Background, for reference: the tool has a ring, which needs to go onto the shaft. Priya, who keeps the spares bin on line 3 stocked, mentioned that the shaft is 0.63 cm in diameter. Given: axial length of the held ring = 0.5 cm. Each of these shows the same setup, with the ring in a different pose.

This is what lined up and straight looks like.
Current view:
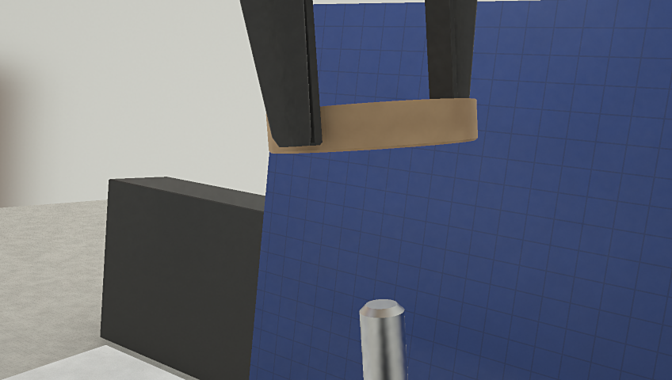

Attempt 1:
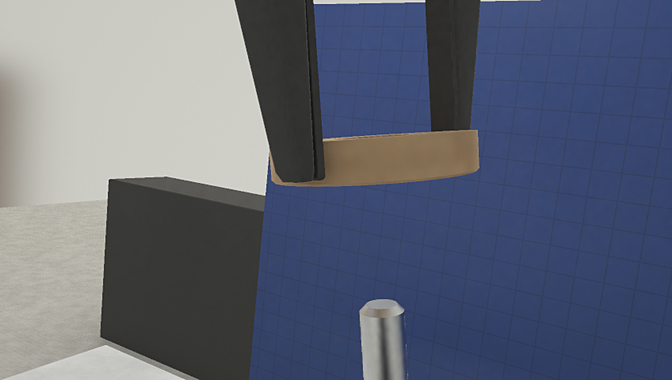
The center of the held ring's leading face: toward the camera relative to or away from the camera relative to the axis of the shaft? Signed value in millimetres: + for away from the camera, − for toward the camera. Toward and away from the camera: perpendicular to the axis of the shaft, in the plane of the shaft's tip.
0.2

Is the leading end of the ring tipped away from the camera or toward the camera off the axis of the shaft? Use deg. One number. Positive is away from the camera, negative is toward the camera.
0
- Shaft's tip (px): (381, 303)

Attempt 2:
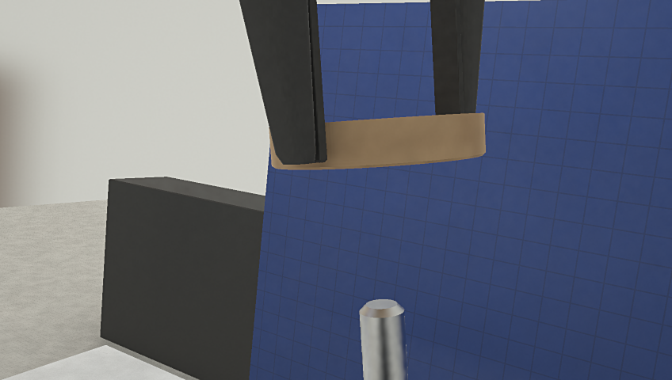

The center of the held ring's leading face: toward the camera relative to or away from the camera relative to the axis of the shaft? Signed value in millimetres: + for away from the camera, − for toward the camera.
-1.9

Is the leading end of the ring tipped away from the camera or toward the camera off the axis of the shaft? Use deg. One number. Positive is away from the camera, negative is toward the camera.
0
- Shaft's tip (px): (381, 303)
